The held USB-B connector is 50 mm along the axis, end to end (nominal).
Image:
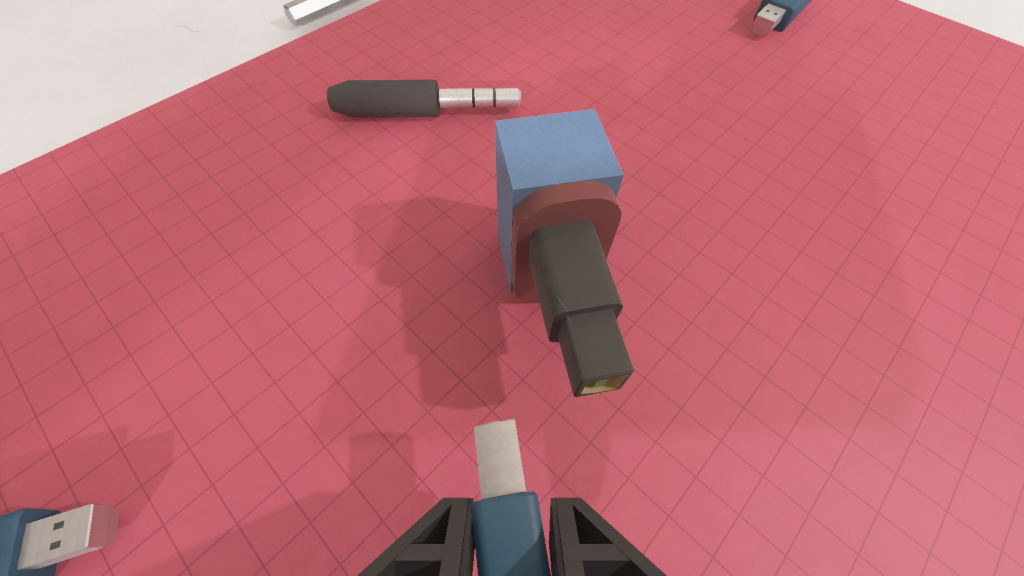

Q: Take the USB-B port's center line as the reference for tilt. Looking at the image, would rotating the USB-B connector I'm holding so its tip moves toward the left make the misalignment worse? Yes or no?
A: No
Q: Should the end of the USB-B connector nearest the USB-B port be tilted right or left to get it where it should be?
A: left
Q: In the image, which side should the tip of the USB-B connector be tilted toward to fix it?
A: Left
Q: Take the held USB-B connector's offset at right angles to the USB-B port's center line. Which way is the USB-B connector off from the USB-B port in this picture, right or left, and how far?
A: Left, 21.3 mm
